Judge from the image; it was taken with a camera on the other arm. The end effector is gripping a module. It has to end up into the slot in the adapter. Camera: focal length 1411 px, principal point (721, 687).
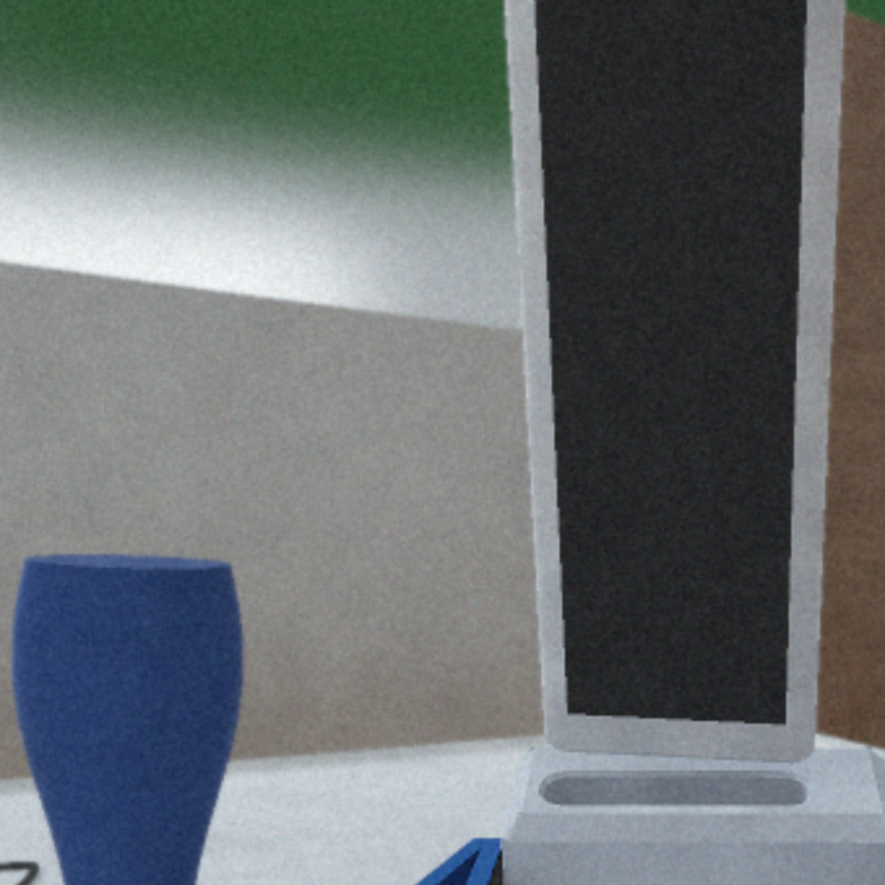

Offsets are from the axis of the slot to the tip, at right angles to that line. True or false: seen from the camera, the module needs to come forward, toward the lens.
False
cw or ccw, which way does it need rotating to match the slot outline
ccw
